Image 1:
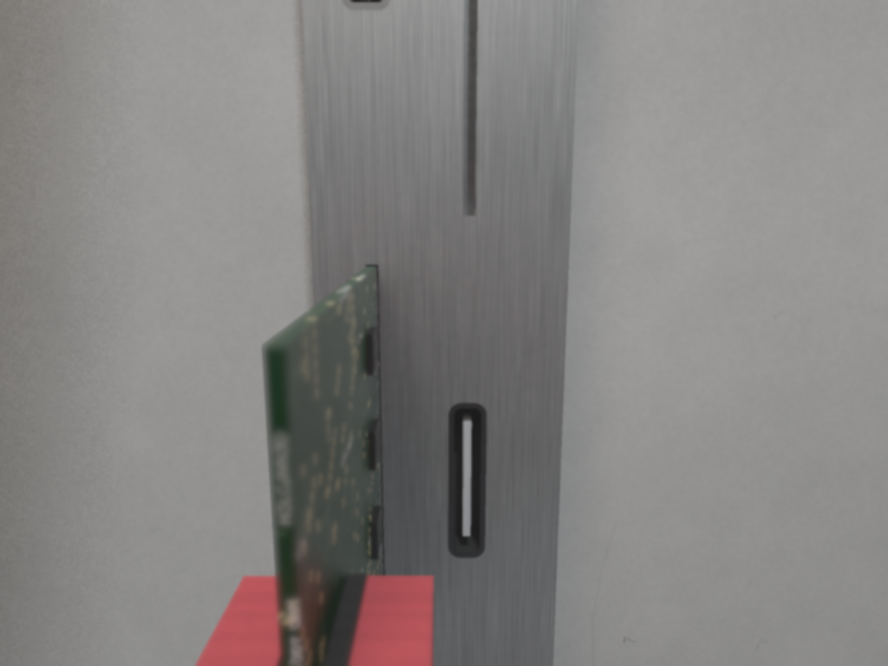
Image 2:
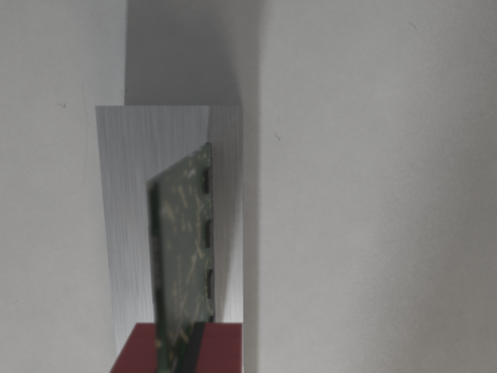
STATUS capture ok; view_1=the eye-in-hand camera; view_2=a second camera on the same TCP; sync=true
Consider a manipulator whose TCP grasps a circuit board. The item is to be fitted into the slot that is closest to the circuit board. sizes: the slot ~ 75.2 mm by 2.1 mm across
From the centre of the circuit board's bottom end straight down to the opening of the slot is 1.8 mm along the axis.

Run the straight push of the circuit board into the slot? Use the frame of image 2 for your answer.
Yes. It's lined up and straight, so push it straight in.
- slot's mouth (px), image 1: x=376, y=482
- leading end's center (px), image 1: x=376, y=486
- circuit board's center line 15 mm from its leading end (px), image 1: x=365, y=531
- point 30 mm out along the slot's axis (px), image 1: x=351, y=584
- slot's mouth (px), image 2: x=211, y=265
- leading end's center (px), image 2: x=210, y=268
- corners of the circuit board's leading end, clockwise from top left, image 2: x=205, y=149, x=210, y=149, x=215, y=371, x=210, y=371
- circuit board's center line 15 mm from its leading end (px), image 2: x=204, y=292
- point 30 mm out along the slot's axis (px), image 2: x=197, y=321
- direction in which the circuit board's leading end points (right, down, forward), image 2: [0.00, -0.20, 0.98]
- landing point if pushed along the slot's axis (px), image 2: x=211, y=265
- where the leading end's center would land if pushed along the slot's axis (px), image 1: x=377, y=481
